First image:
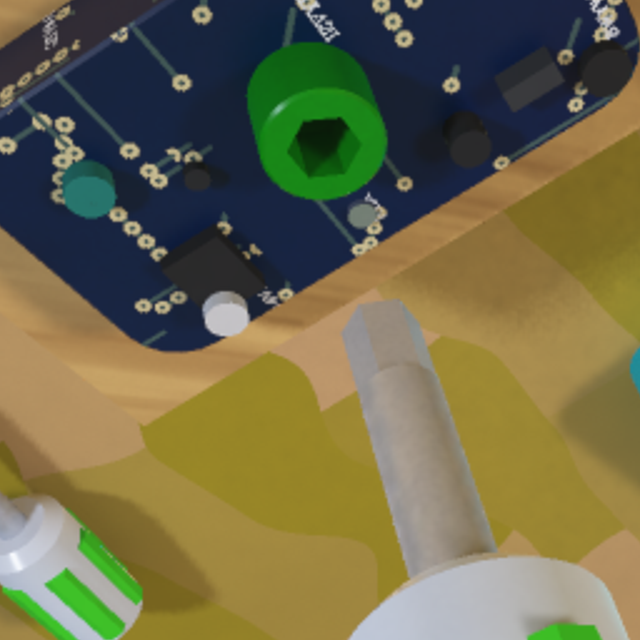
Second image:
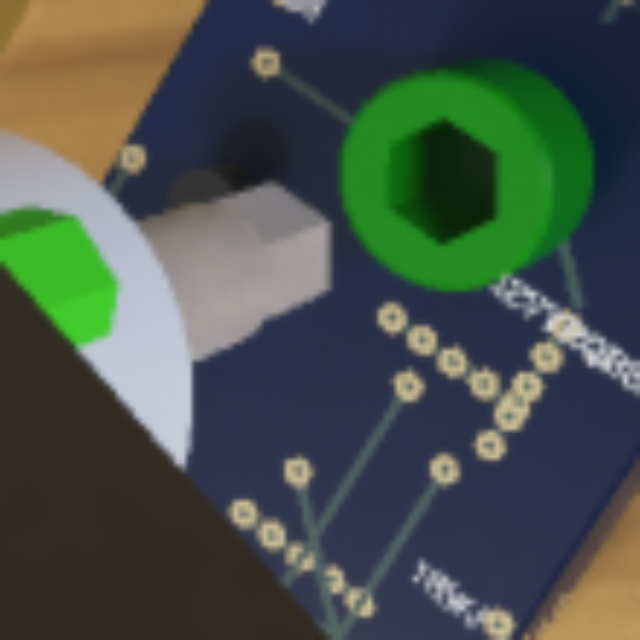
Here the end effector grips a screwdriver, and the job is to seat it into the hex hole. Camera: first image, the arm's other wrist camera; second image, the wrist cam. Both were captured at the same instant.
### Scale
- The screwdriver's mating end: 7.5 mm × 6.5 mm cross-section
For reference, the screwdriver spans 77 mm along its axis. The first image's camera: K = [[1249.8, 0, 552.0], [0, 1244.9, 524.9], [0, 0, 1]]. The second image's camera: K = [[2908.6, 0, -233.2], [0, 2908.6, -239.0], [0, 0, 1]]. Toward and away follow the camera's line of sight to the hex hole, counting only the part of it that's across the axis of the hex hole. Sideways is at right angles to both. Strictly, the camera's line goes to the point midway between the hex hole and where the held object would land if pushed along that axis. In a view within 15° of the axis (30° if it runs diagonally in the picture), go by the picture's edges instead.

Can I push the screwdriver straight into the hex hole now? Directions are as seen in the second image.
Yes. It's lined up and straight, so push it straight in.
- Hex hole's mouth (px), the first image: (324, 148)
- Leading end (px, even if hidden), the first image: (379, 324)
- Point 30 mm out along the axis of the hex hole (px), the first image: (379, 322)
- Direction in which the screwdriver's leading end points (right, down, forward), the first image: [-0.28, -0.75, 0.60]
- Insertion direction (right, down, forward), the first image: [-0.28, -0.75, 0.60]
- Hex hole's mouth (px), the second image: (442, 181)
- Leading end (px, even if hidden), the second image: (275, 248)
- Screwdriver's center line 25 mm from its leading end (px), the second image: (90, 320)
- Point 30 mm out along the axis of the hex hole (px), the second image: (276, 246)
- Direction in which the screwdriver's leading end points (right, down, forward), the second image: [0.51, 0.00, 0.86]
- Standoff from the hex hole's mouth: 30 mm
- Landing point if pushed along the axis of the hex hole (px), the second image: (443, 182)
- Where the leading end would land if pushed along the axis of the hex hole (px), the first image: (324, 147)
